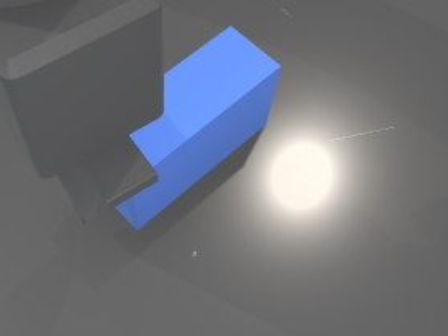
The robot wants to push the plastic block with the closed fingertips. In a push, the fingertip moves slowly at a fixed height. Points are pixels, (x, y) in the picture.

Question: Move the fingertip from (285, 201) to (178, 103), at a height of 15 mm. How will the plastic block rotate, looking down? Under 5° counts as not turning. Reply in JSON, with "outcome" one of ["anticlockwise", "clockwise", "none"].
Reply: {"outcome": "anticlockwise"}
